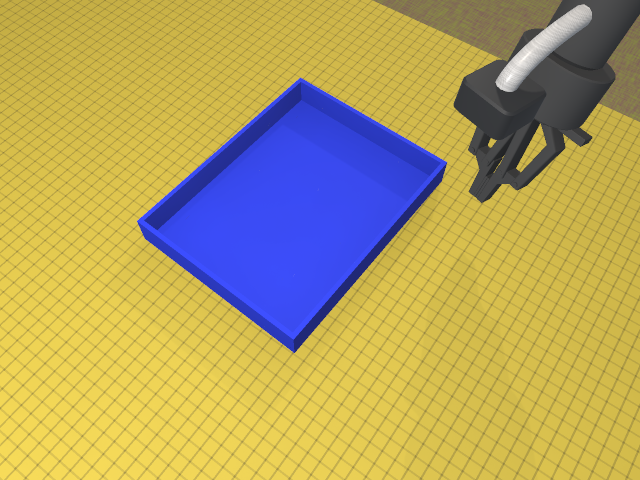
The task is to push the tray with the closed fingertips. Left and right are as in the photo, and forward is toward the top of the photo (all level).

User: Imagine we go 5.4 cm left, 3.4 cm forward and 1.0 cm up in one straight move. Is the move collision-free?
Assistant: Yes
